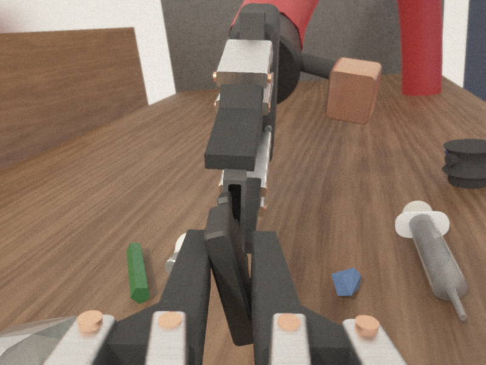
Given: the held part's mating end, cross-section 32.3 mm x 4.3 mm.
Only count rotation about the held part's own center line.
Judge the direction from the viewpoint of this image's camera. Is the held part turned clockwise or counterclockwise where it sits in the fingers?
Counterclockwise
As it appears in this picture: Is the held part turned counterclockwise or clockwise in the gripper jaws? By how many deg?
Counterclockwise, 16°
